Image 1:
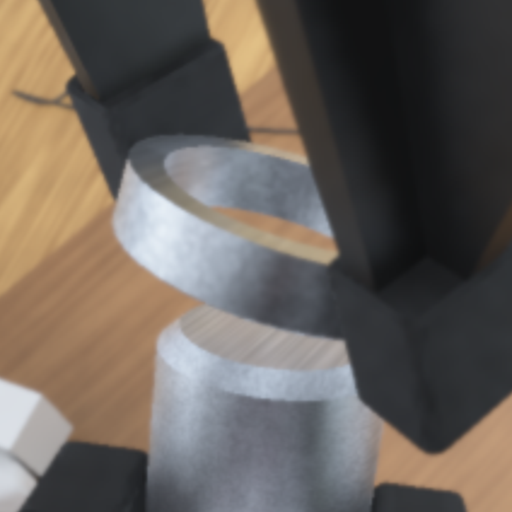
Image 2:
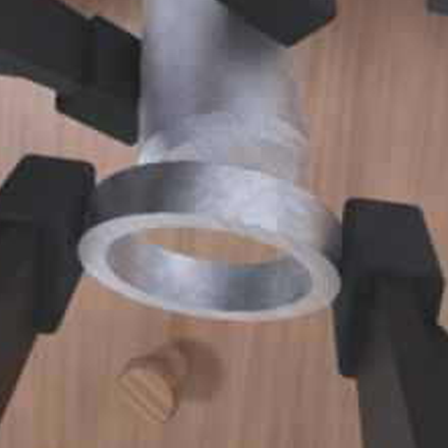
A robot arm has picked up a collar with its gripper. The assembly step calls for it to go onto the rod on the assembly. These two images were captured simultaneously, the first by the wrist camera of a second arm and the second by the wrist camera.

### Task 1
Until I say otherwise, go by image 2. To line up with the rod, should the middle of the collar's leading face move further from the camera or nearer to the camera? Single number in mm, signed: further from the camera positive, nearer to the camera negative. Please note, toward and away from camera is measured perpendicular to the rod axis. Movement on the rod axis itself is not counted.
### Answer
2.9
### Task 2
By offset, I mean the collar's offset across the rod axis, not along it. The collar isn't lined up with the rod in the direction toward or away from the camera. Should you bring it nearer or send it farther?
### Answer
Farther
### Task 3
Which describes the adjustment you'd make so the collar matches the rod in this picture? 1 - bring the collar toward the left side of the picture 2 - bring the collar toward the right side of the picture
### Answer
2
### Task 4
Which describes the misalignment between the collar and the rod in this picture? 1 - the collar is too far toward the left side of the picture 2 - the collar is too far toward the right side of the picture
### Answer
1
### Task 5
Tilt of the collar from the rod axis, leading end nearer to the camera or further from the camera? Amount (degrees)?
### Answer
5° nearer
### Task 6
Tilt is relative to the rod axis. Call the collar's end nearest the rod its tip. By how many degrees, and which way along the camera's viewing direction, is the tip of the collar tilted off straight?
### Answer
5° toward the camera
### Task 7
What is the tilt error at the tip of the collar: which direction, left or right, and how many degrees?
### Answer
Right, 10°
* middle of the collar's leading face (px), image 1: [277, 259]
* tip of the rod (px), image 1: [277, 330]
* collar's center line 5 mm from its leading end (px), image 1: [293, 210]
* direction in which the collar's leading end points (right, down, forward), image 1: [-0.29, 0.90, 0.33]
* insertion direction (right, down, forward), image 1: [-0.11, 0.95, 0.27]
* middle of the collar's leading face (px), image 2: [214, 222]
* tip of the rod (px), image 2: [226, 176]
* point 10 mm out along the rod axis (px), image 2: [230, 246]
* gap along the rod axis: 8.2 mm
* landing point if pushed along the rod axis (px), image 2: [212, 165]
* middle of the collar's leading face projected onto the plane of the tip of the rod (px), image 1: [268, 342]
